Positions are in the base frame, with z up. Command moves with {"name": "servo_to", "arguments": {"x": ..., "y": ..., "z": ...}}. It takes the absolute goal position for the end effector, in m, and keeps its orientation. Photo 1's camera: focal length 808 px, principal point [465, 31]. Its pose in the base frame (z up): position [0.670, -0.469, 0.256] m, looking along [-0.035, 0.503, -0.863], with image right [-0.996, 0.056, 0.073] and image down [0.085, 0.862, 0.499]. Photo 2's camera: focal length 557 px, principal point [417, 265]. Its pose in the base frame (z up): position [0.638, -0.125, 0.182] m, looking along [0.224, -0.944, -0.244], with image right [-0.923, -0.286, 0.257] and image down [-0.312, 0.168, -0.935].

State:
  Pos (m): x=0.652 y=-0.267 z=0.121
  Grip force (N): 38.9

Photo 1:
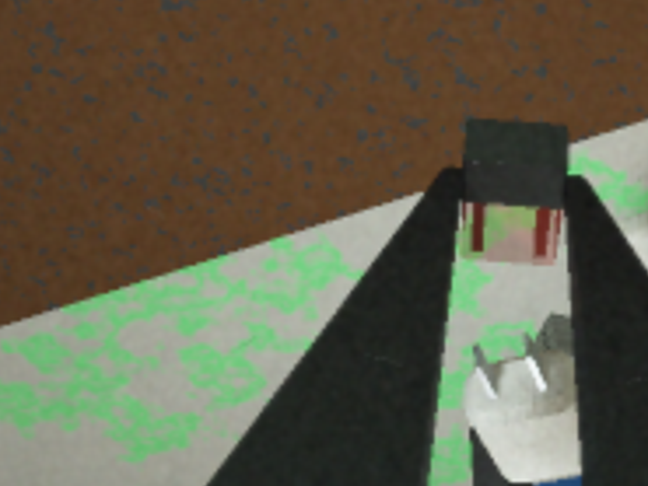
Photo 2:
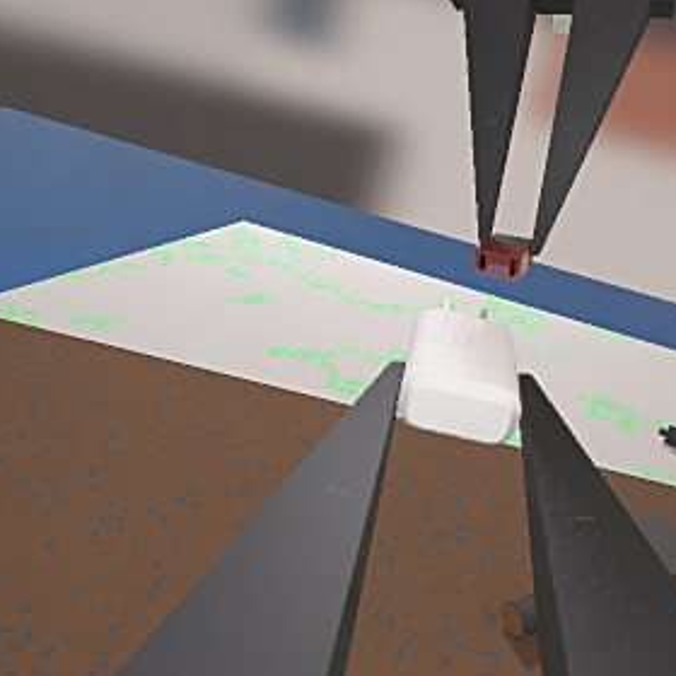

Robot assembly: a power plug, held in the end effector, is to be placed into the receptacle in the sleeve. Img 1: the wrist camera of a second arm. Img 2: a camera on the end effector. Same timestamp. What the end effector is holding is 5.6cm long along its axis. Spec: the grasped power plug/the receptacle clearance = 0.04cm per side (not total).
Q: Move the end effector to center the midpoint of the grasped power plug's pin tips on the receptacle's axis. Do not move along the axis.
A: {"name": "servo_to", "arguments": {"x": 0.653, "y": -0.267, "z": 0.124}}
